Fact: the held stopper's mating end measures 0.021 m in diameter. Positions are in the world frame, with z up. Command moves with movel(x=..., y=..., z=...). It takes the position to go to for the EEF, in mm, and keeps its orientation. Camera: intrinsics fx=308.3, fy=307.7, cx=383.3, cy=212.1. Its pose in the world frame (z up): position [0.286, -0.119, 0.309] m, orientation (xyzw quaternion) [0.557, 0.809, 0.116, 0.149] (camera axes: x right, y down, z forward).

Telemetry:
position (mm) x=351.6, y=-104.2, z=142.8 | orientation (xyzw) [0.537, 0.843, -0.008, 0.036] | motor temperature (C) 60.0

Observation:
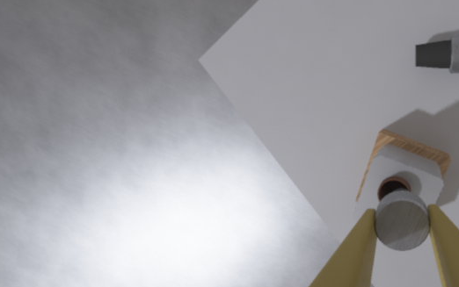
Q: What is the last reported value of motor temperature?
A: 60.0 C
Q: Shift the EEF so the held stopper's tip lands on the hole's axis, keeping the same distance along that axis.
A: movel(x=356.4, y=-109.3, z=142.8)
